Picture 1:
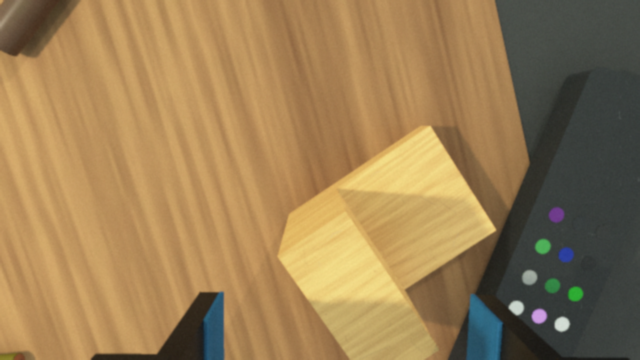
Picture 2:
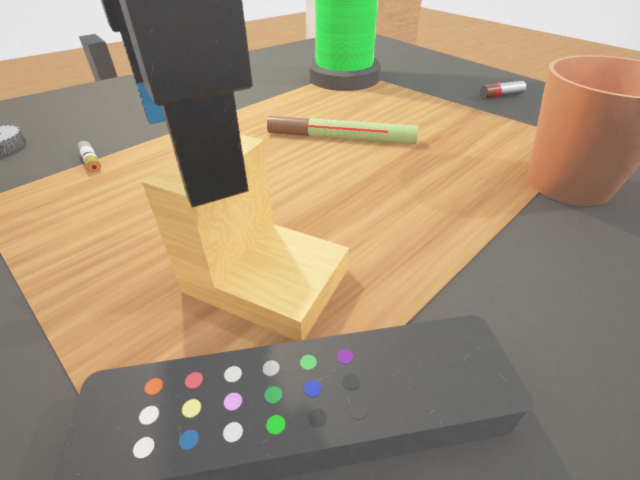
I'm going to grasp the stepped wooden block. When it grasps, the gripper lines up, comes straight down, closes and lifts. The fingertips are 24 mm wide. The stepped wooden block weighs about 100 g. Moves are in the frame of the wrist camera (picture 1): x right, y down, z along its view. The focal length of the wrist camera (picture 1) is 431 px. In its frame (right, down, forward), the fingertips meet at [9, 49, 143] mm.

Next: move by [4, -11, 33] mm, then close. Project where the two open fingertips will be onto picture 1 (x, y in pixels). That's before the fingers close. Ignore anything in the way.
[251, 271] and [449, 273]

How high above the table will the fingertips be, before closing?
44 mm

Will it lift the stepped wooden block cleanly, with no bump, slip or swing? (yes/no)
yes
